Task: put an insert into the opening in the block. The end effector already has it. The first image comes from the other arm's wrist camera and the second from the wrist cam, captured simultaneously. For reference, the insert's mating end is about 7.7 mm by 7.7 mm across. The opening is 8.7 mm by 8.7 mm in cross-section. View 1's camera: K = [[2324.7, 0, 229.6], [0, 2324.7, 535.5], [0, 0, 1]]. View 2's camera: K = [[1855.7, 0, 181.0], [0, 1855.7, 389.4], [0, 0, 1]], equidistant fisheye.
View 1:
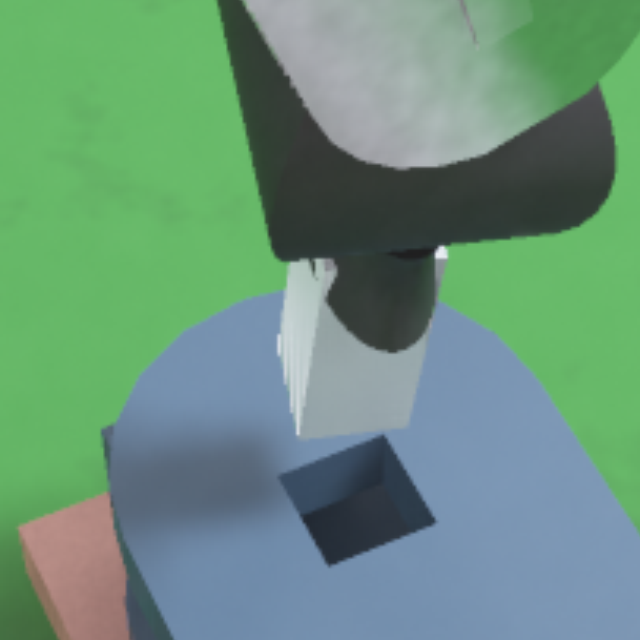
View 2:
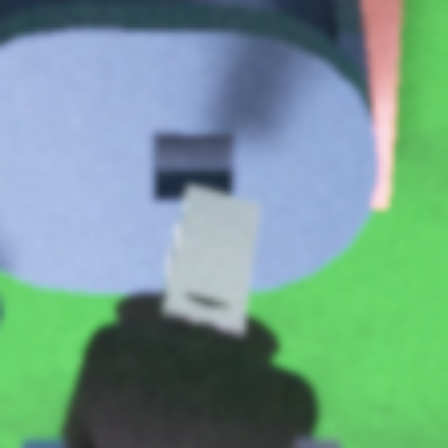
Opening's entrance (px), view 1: [356, 499]
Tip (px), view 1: [341, 389]
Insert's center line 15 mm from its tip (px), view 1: [365, 261]
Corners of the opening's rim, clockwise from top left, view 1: [277, 475], [384, 434], [437, 523], [328, 567]
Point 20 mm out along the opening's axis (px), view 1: [360, 329]
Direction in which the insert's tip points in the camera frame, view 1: [-0.06, 0.49, 0.87]
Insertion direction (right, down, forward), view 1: [0.03, 0.54, 0.84]
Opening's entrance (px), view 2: [193, 167]
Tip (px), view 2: [215, 221]
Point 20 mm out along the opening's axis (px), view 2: [188, 276]
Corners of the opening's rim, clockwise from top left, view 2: [152, 133], [234, 134], [233, 201], [153, 200]
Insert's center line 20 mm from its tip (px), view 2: [193, 349]
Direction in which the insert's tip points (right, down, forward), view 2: [0.12, -0.68, 0.73]
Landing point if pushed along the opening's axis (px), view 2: [216, 167]
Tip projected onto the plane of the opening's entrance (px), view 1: [340, 473]

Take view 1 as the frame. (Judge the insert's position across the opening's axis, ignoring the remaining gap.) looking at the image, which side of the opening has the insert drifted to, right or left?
left

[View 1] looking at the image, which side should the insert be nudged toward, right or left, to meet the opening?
right

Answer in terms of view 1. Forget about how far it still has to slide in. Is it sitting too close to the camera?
No

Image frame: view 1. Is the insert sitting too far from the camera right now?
Yes

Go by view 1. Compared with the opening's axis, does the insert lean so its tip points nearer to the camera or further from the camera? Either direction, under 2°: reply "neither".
Further

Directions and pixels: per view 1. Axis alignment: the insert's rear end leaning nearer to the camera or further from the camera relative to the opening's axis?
Nearer

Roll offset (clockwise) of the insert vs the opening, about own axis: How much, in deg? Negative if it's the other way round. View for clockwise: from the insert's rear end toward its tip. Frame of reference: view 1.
14

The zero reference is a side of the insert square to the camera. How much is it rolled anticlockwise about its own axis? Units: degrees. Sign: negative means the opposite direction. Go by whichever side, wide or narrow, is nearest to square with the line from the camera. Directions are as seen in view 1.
20

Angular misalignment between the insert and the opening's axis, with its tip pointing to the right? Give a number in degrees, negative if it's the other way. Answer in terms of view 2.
5

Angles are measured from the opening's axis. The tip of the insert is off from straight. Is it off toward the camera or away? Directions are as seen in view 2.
toward

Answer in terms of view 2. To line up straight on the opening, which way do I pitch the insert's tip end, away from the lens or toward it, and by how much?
Away from the lens, 4°
